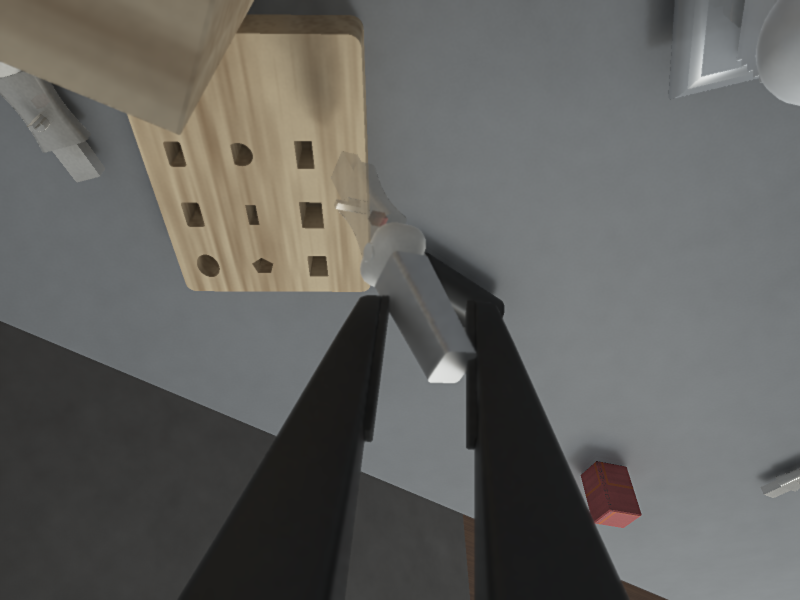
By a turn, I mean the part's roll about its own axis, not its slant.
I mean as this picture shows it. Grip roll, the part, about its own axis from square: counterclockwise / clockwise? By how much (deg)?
26° clockwise
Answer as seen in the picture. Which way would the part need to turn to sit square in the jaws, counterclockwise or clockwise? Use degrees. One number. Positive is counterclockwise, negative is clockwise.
+26
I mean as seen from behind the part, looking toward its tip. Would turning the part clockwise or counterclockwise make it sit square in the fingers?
counterclockwise
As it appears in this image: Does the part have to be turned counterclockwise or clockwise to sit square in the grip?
counterclockwise
